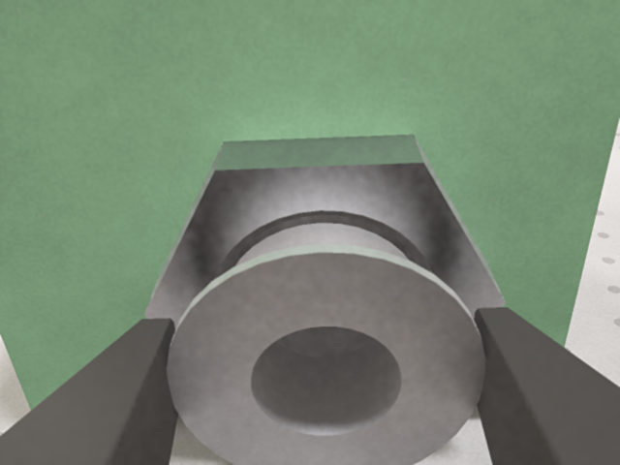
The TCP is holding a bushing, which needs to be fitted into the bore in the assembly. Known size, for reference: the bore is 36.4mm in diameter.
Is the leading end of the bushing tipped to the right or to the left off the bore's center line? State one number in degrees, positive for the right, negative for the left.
0

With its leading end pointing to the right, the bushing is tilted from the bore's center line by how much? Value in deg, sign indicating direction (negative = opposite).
0

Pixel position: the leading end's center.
[323, 309]

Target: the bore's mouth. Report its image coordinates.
[324, 309]

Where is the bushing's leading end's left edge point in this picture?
[224, 312]

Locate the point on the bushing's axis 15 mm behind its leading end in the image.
[325, 369]

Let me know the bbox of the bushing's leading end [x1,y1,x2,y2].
[223, 223, 423, 381]

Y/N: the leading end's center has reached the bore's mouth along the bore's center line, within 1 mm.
Yes

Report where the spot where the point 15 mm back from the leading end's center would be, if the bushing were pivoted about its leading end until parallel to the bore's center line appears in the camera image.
[325, 369]

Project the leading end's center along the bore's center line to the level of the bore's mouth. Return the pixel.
[323, 308]
